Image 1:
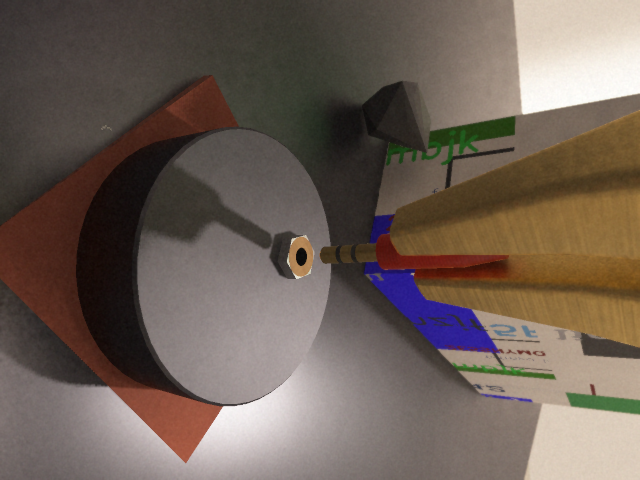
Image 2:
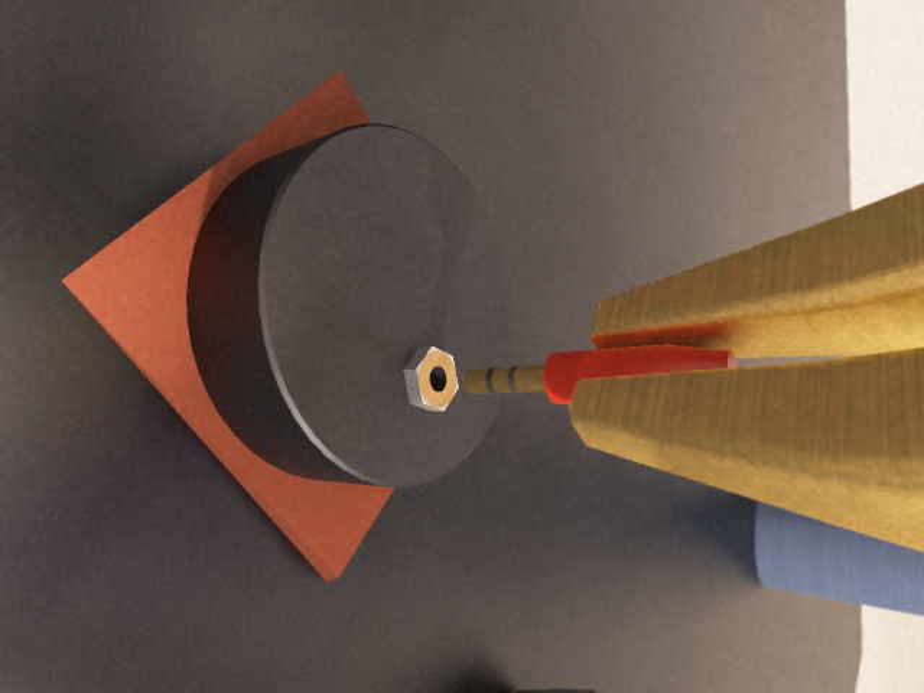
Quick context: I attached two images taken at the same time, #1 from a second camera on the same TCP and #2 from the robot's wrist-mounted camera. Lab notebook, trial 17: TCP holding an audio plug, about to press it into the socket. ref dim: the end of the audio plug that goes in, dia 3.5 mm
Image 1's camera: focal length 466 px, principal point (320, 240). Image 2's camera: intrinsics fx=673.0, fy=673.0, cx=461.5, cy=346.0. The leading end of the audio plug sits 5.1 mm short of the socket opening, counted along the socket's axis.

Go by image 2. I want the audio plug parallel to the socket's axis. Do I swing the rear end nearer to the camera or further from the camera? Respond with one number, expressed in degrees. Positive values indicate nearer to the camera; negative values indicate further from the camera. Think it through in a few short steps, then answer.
Tip at (467, 381)
20 mm back along its center line: (599, 375)
If it were straight, that would be at (595, 376)
The difference has a component of 4.5 px further from the camera
At about 3.77 px/mm, that's 4.5 / 3.77 = 1.2 mm
Its rear end leans asin(1.2 / 20) = 3° that way, so its tip points nearer to the camera
So: 3
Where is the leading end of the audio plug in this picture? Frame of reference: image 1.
(322, 255)
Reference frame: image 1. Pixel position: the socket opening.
(301, 256)
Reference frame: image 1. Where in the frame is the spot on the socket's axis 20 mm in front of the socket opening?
(387, 258)
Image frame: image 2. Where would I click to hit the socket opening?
(438, 378)
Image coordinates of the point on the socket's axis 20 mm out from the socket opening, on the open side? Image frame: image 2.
(557, 373)
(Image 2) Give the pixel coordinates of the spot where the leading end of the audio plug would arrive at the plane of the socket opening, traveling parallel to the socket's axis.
(439, 382)
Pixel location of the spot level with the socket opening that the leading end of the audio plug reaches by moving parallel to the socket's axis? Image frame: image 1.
(302, 254)
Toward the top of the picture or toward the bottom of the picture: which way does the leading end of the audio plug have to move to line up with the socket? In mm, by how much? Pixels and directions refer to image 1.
down, 0.4 mm
